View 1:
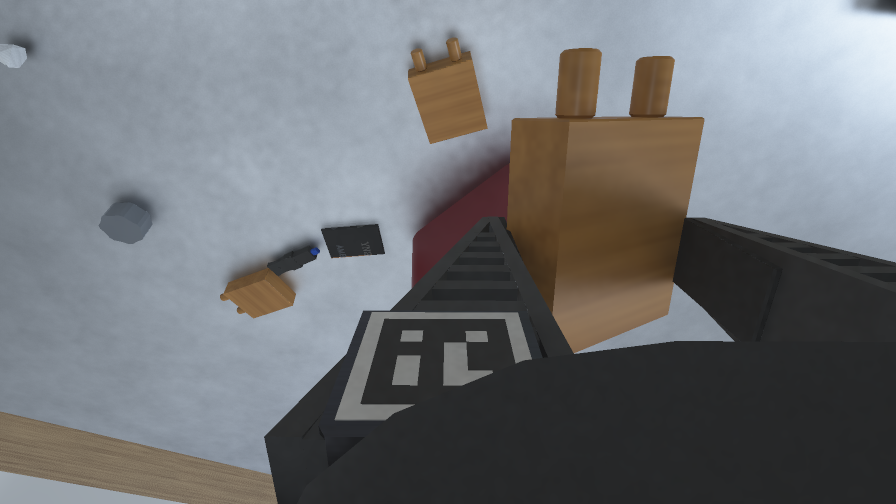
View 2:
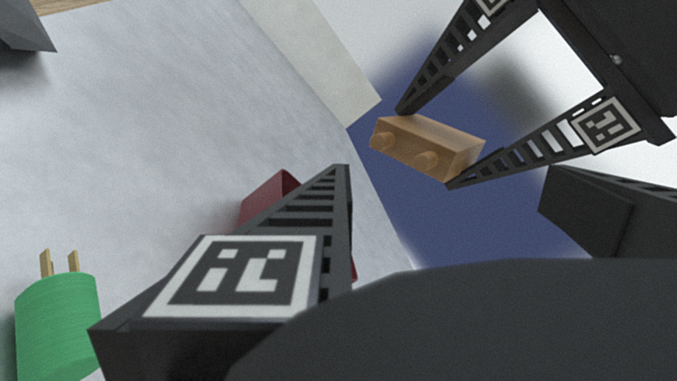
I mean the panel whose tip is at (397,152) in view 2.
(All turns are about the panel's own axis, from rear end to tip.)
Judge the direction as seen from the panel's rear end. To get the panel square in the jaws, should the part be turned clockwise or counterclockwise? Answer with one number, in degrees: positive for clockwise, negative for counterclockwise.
-32
